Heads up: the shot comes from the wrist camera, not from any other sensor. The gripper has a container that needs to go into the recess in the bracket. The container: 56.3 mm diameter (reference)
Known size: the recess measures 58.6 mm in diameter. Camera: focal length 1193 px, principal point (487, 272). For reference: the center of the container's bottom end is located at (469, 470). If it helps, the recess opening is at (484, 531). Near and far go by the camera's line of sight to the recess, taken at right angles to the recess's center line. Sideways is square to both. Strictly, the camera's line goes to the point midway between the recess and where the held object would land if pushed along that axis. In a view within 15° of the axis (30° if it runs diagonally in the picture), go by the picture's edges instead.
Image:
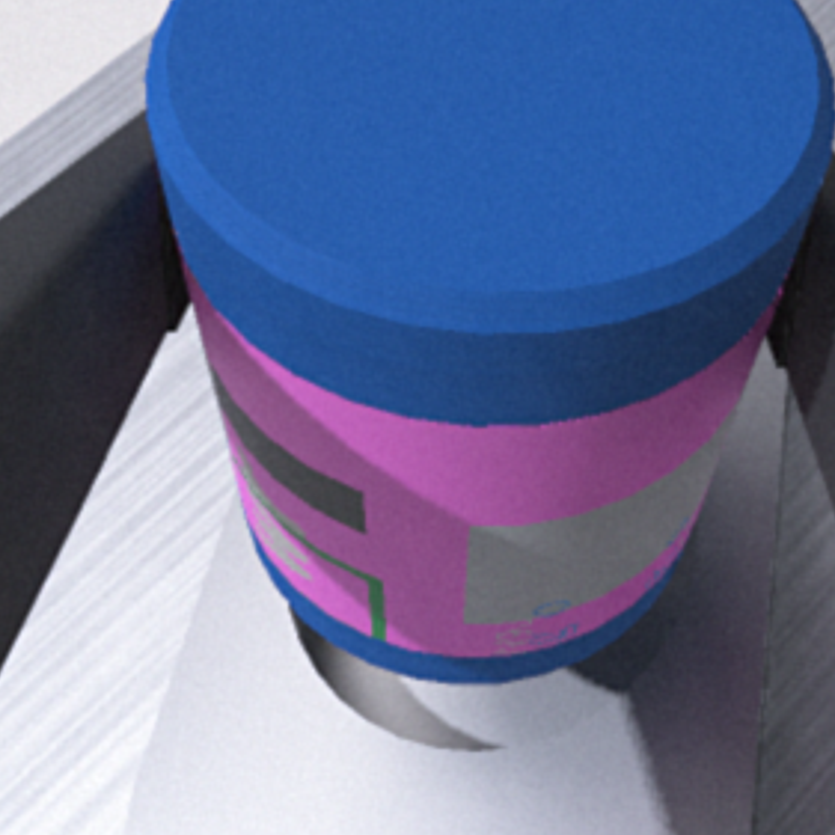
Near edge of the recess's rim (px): (583, 721)
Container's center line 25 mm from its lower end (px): (476, 356)
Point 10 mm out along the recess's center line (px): (468, 501)
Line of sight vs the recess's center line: 26°
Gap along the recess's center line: 18.9 mm
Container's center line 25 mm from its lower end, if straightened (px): (419, 370)
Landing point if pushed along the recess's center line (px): (499, 529)

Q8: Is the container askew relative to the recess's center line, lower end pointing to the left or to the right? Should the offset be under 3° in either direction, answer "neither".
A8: Left

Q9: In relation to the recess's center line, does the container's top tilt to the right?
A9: Yes
